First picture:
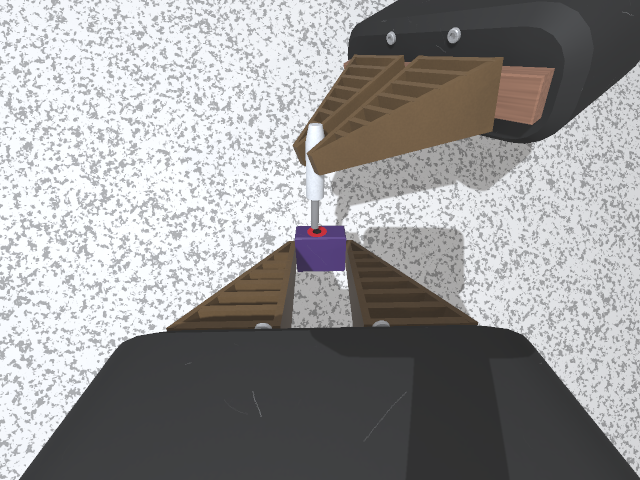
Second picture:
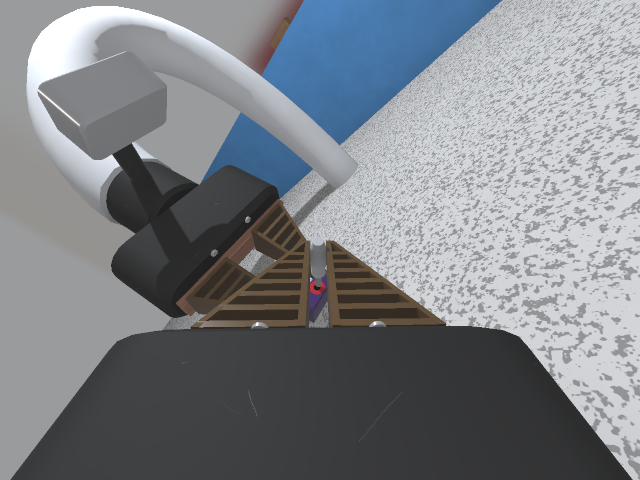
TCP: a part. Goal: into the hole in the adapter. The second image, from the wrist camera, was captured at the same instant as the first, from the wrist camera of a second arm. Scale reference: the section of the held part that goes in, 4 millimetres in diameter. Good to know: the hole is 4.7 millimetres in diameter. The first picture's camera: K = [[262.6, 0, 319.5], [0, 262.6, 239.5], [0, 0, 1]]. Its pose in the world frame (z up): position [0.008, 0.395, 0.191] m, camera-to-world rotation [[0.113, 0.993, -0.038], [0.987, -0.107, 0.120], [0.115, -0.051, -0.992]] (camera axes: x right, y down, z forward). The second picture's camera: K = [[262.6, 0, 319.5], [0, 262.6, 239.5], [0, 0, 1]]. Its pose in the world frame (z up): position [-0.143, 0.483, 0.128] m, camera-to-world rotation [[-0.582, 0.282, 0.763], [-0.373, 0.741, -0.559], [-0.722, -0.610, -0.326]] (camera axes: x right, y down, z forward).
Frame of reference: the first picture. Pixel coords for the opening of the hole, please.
(317, 231)
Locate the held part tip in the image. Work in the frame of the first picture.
(314, 227)
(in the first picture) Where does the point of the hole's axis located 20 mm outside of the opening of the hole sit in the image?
(316, 196)
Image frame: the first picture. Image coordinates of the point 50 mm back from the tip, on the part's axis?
(315, 125)
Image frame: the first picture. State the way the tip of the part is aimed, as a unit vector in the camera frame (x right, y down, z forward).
[-0.02, 0.82, 0.58]
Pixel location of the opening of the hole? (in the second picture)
(317, 287)
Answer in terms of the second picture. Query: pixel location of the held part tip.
(318, 284)
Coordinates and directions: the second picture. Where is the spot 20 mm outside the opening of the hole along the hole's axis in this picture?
(317, 271)
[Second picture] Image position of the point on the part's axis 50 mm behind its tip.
(318, 241)
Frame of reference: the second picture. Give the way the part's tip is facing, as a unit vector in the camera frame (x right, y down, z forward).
[0.00, 0.57, 0.82]
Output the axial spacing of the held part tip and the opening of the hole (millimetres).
2 mm
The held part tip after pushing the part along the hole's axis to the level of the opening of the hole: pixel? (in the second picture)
(318, 286)
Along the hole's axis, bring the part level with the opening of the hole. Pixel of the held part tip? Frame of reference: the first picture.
(314, 231)
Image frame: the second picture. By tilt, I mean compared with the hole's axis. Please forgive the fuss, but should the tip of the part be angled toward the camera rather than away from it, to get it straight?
Yes
